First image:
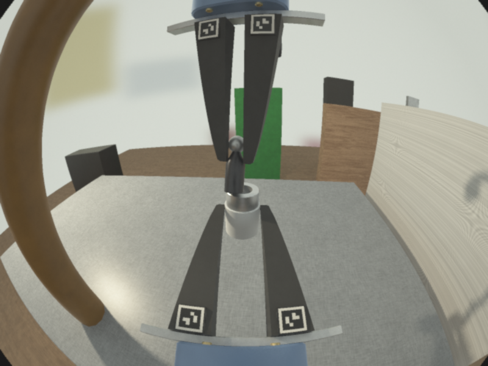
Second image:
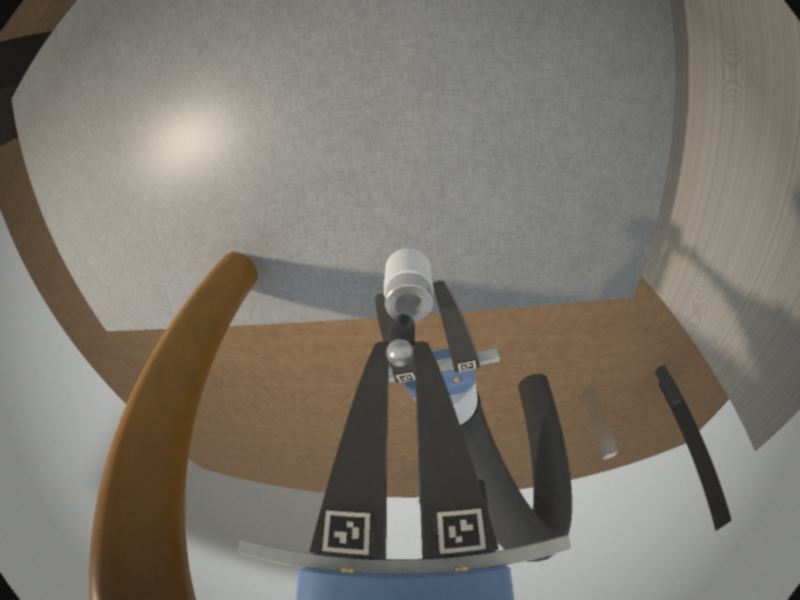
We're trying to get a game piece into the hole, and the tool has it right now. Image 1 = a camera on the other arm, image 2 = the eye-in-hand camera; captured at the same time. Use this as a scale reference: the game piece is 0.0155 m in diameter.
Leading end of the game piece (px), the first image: (233, 192)
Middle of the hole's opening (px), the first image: (242, 189)
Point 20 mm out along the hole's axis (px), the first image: (243, 167)
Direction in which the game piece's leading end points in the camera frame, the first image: [-0.07, 0.99, 0.09]
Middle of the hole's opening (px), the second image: (409, 305)
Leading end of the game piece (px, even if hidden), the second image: (402, 325)
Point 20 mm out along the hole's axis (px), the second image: (409, 327)
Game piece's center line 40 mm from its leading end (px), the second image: (399, 354)
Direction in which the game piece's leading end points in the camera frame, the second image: [0.04, -0.29, 0.96]
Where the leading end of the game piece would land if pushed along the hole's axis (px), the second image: (402, 321)
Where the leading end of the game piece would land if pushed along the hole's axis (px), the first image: (233, 195)
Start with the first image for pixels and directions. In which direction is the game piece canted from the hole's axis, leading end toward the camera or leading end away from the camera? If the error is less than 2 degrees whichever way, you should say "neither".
Toward
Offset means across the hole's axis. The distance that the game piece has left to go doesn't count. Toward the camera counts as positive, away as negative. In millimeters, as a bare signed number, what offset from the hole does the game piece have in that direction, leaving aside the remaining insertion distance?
12
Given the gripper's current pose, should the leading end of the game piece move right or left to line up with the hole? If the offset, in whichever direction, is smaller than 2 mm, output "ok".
Right
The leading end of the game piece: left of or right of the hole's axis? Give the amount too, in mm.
Left, 7 mm
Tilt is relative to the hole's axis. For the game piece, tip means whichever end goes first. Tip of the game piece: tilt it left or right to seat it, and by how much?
Right by 3°
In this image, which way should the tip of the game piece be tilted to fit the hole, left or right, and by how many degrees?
Right, 3 degrees
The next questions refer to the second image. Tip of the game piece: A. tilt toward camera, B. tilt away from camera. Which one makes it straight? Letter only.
A
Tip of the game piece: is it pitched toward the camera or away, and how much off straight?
Away, 20°
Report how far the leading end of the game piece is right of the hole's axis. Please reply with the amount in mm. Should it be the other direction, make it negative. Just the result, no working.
-4
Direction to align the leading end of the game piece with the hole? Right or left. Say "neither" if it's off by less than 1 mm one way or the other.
Right
